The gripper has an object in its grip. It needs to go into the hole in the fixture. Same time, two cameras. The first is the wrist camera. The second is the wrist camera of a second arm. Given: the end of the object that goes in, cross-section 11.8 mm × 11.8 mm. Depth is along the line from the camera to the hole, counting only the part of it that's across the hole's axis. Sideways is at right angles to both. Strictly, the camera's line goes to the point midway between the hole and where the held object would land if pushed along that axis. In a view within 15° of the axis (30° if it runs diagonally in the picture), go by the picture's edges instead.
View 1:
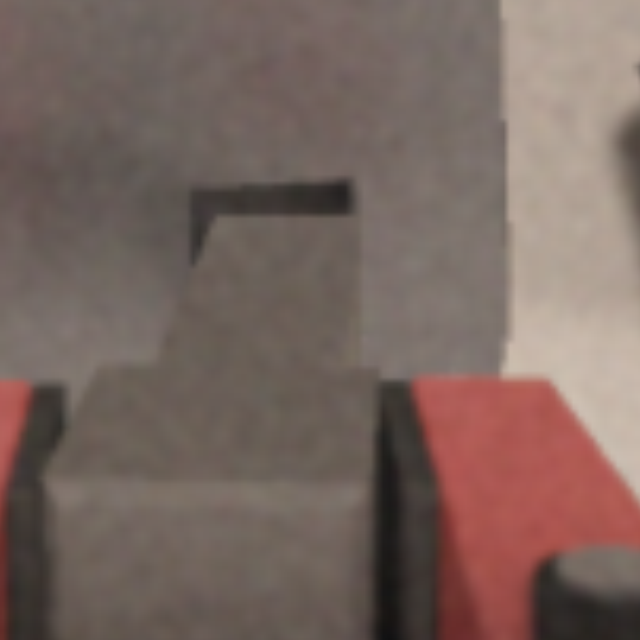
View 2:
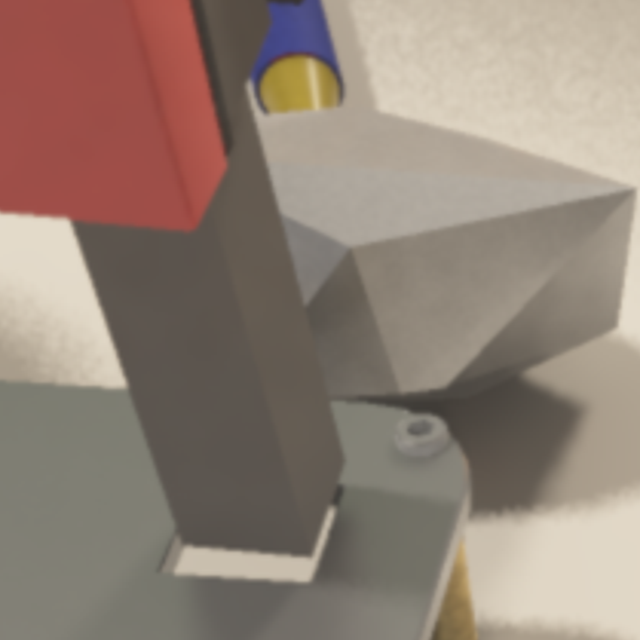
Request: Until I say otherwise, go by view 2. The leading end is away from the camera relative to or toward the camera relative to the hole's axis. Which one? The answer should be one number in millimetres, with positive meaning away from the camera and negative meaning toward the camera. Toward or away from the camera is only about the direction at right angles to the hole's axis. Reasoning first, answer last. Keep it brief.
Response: View 2: leading end at [265, 503], hole at [253, 527]
View 1: leading end at [289, 286], hole at [276, 265]
Let g be the gap along the axis, d the offset away from view 2's camera, and s the offset to the right in view 2
s ≈ 1.4 mm
In view 2 it looks 2.0 mm out along the axis: 0.77 g + 0.63 d = 2.0
In view 1 it looks 0.4 mm across the axis (right is positive): 1.0 d + 0.07 s = 0.4
Solving: g = 2.4 mm, d = 0.3 mm
Answer: 0.3
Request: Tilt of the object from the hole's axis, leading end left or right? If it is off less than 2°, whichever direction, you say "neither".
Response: Right
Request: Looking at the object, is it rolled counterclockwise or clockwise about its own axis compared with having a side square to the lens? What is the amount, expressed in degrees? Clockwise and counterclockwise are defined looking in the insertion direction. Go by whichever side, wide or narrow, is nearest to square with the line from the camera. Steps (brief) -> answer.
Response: Across its leading end, its midline runs from [200, 497] to [329, 509]
Square to the camera, that would run from [199, 520] to [329, 486]
So it's rolled about 27° clockwise
Answer: 27° clockwise
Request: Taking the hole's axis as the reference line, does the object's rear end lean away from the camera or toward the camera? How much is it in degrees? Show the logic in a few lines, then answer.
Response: If it were straight, the object would be seen about 51° from end-on
It's seen about 43° from end-on
Its rear end leans 51 - 43 = 8° toward the camera, so its leading end points away from the camera
Answer: 8° toward
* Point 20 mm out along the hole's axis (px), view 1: [301, 332]
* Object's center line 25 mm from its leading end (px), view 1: [267, 378]
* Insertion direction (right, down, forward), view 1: [-0.08, -0.16, 0.98]
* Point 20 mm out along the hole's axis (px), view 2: [216, 350]
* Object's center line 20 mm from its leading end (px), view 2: [218, 348]
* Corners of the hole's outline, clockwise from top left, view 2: [200, 476], [343, 485], [309, 580], [159, 570]
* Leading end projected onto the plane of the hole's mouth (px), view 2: [269, 522]
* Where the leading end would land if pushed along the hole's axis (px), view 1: [286, 279]
